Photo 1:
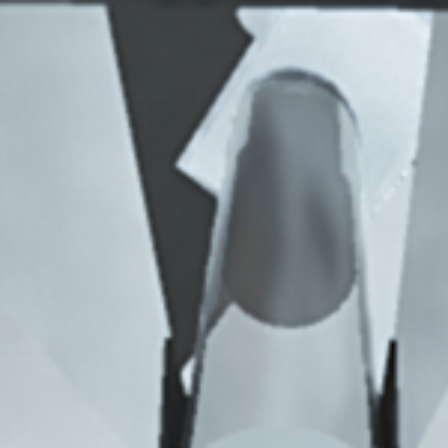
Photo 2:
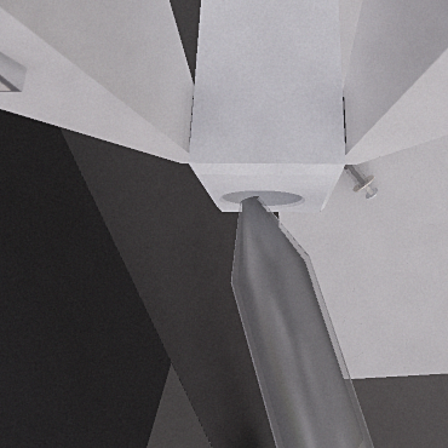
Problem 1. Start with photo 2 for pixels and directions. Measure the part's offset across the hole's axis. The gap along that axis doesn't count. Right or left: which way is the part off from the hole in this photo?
It's off to the left.
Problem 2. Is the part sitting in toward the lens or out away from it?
in
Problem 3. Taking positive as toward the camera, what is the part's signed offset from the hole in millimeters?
+5.7 mm
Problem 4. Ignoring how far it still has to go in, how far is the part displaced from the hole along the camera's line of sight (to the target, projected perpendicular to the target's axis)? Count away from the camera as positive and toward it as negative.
-5.7 mm
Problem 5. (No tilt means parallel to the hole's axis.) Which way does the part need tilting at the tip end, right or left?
Right
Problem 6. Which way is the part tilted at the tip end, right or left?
Left
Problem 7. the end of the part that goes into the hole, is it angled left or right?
left
